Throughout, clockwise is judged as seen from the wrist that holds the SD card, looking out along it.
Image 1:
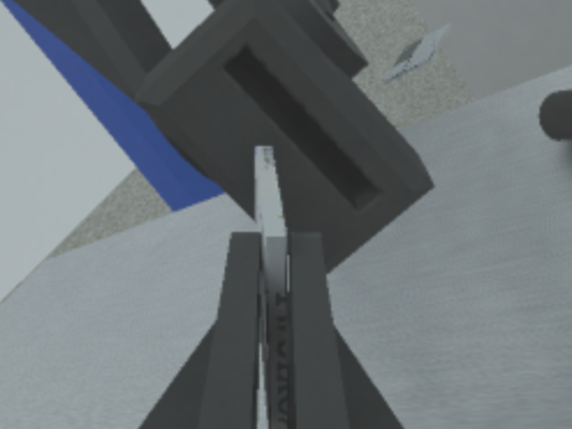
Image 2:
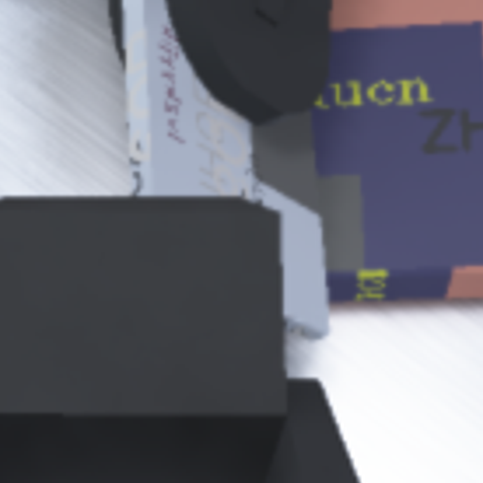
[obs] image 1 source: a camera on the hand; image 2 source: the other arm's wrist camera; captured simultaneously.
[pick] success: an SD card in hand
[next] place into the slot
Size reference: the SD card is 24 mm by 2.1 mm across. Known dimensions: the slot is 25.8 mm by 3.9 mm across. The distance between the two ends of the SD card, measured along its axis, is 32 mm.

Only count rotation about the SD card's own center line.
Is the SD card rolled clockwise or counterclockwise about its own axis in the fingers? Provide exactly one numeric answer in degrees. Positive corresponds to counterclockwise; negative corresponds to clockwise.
2

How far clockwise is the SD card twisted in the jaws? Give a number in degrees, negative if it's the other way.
-2
